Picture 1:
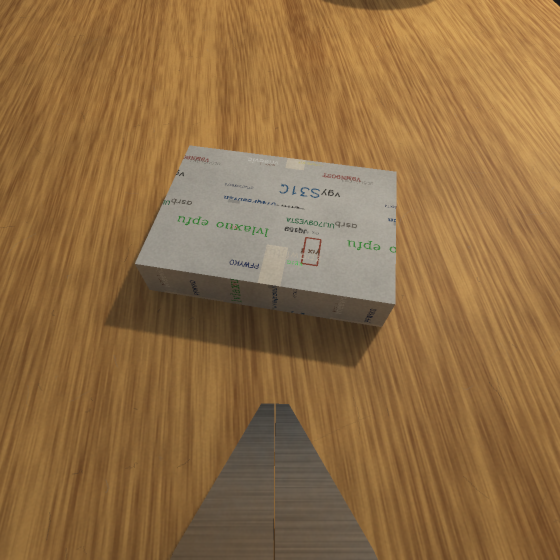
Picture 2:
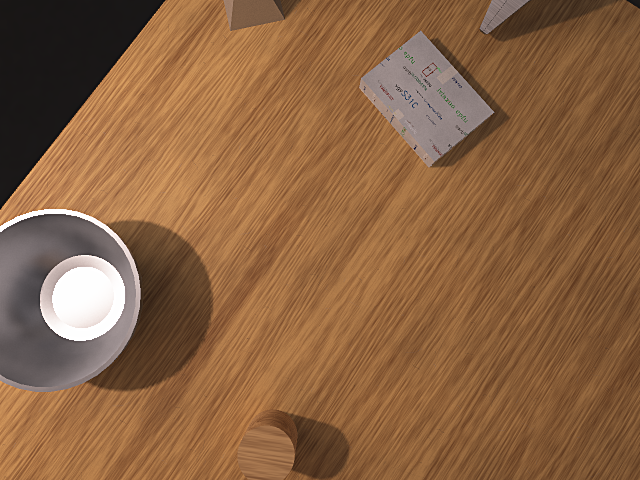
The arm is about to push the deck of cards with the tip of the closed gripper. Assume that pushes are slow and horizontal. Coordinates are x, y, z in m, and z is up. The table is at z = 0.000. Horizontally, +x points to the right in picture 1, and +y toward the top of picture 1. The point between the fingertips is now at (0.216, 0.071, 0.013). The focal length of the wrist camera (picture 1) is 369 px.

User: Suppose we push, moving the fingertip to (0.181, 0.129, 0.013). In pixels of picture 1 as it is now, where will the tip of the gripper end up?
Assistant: (174, 246)

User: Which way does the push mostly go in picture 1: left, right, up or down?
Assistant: up

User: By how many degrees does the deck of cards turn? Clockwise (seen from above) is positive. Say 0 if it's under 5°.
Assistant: 17
